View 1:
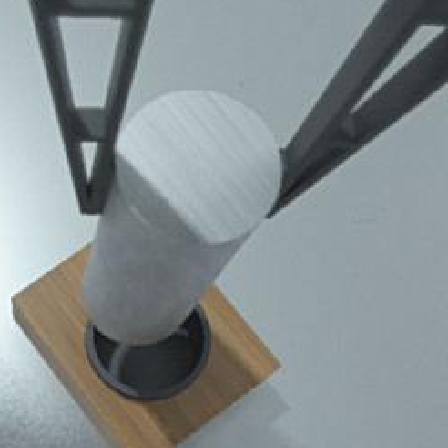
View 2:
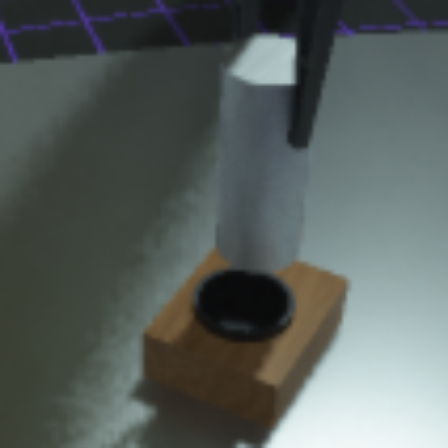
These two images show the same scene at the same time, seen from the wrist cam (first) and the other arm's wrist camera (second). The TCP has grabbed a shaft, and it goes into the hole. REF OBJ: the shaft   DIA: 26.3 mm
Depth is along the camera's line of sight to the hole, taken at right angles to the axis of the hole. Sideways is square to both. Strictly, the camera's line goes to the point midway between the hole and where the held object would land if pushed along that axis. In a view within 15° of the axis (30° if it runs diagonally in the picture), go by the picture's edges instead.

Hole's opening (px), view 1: (148, 336)
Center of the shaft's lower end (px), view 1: (136, 291)
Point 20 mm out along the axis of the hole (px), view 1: (160, 312)
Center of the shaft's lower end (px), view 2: (258, 244)
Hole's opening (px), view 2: (244, 299)
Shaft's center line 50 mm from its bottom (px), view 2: (267, 109)
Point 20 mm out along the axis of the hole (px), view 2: (248, 249)
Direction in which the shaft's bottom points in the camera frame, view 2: [0.03, 0.67, 0.74]
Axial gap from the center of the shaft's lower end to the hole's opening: 16 mm
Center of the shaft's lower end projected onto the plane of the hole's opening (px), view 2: (254, 284)
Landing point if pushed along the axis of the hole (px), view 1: (128, 312)
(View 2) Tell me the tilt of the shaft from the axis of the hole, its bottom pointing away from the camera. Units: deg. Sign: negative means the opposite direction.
2
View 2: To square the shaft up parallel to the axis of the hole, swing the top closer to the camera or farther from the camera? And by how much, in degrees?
Farther, 2 deg
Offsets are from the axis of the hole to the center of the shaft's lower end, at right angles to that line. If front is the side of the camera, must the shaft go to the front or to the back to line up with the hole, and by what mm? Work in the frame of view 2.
To the front, 8 mm.
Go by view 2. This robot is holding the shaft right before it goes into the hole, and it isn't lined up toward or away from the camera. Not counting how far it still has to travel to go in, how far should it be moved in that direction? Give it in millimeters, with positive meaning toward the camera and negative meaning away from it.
+8 mm
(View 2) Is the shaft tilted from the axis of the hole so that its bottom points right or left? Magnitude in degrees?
Right, 1 deg
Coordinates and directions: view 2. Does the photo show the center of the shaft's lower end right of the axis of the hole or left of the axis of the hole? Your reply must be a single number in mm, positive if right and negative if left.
3
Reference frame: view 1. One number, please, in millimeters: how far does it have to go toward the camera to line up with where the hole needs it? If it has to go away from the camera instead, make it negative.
+4 mm
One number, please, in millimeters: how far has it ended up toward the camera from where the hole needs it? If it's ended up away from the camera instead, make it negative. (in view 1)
-4 mm
